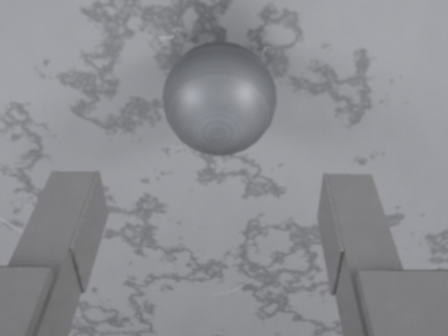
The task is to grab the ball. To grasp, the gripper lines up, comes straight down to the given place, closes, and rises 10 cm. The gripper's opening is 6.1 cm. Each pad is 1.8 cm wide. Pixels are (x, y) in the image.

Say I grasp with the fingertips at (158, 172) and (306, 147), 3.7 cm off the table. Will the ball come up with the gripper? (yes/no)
no
